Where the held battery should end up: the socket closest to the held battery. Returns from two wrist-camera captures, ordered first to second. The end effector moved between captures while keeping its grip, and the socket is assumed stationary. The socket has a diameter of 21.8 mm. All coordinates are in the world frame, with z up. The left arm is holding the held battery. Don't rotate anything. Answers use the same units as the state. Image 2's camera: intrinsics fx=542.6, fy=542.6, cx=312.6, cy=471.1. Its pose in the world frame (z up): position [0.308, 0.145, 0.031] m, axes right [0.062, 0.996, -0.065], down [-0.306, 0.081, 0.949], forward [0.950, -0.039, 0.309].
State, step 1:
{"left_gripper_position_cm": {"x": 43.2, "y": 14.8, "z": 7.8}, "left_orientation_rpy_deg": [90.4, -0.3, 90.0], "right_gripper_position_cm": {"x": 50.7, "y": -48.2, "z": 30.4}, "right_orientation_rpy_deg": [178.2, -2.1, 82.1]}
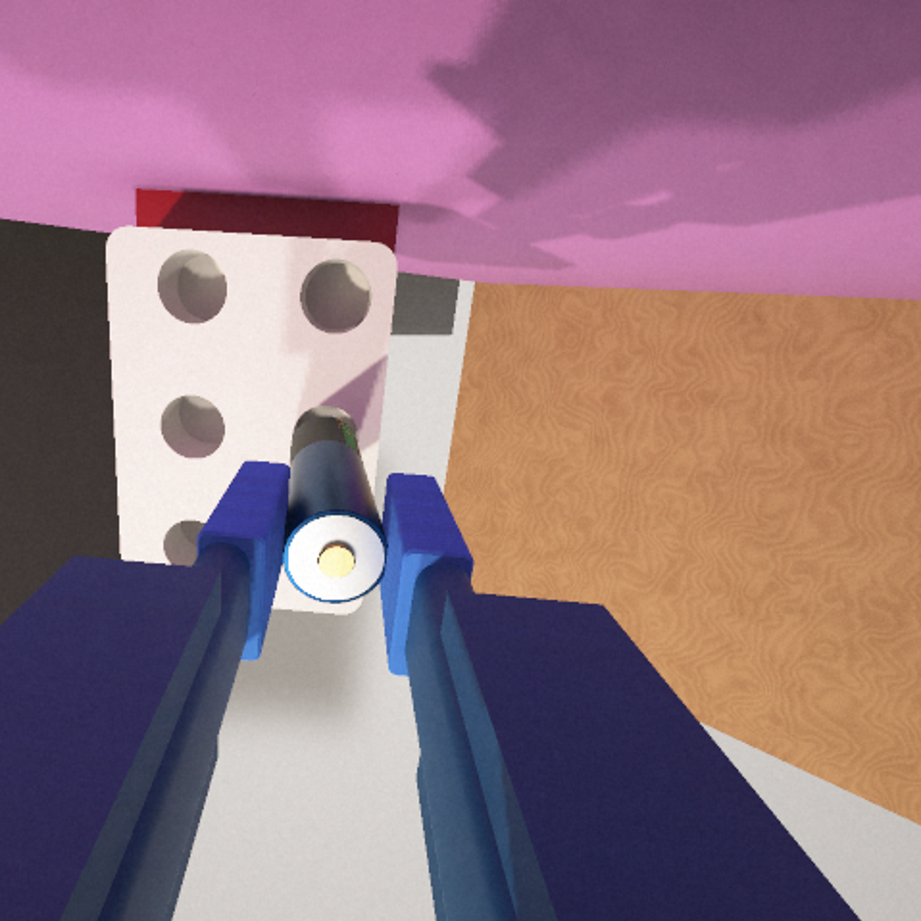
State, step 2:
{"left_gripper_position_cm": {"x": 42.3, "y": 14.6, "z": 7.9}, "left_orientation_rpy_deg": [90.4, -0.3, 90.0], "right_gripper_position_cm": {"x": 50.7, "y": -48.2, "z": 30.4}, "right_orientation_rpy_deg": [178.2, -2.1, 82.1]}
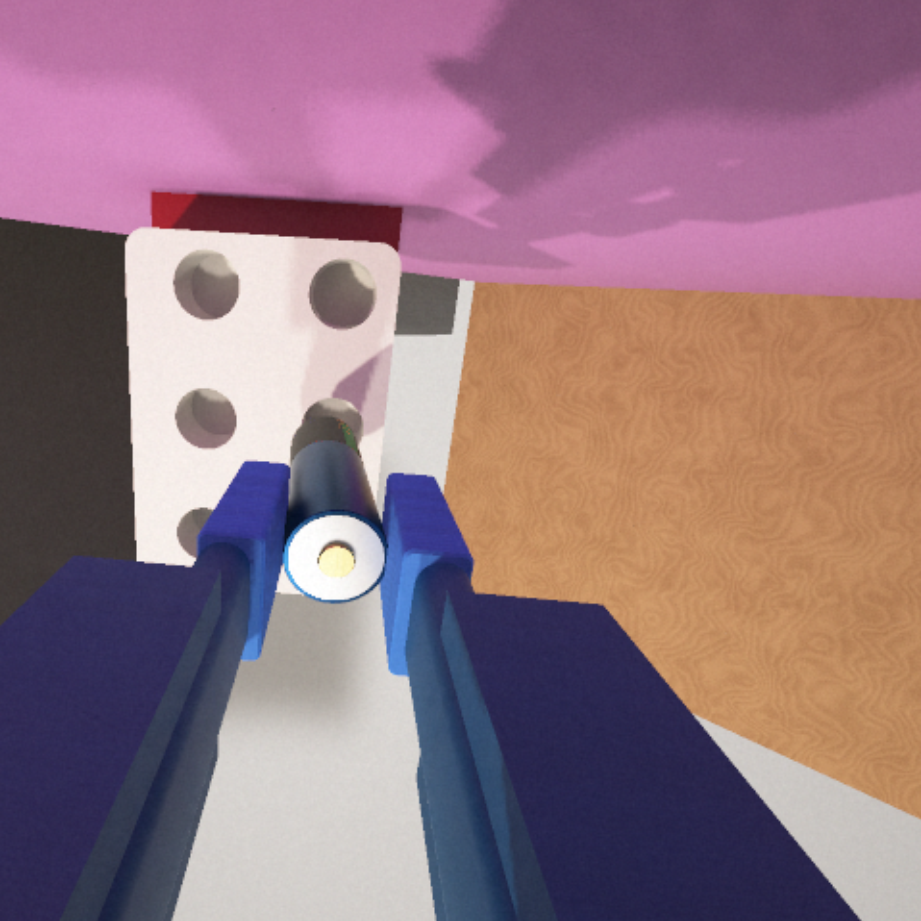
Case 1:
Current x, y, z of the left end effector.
{"x": 42.3, "y": 14.6, "z": 7.9}
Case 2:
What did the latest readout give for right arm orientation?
[178.2, -2.1, 82.1]
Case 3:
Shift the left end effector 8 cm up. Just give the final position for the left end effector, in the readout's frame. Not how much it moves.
{"x": 42.3, "y": 14.6, "z": 15.9}
